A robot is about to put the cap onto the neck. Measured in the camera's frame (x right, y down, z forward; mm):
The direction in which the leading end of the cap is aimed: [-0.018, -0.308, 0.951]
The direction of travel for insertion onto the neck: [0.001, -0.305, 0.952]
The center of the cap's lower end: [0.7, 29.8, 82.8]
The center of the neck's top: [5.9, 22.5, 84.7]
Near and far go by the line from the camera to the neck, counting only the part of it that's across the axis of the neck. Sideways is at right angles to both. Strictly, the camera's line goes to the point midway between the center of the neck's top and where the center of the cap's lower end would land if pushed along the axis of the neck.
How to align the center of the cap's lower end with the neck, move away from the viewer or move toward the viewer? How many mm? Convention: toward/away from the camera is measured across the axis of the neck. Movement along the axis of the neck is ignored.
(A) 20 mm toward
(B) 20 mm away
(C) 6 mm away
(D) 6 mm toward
D
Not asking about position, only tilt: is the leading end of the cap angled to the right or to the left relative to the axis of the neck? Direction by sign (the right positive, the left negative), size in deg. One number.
-1.1
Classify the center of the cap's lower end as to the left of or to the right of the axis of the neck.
Left
